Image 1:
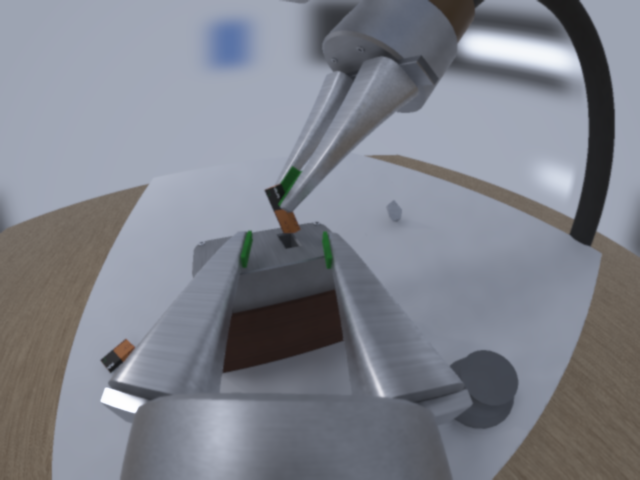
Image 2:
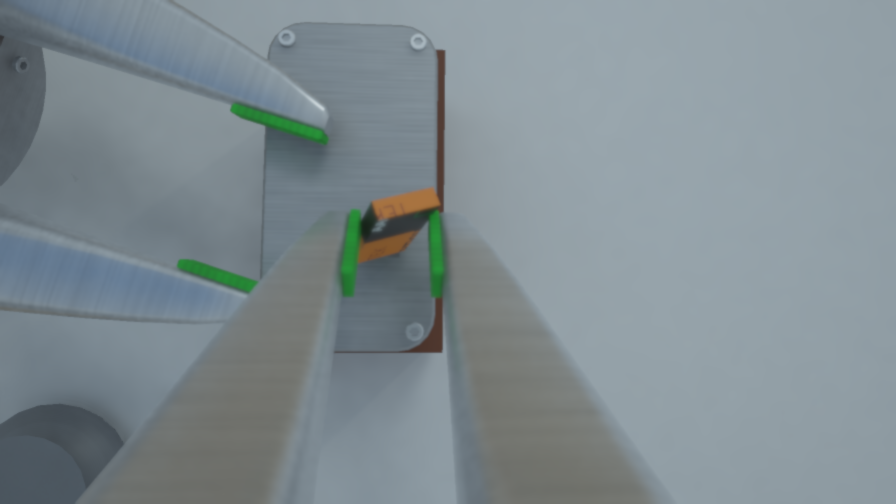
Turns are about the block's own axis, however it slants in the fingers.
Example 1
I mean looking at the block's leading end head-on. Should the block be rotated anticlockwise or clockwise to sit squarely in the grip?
anticlockwise
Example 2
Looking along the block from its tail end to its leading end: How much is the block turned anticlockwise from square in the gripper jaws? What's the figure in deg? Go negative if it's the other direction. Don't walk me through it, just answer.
21
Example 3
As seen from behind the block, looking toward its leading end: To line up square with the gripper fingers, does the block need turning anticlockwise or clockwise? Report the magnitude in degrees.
21° clockwise
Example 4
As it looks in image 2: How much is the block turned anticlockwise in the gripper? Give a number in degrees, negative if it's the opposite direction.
21
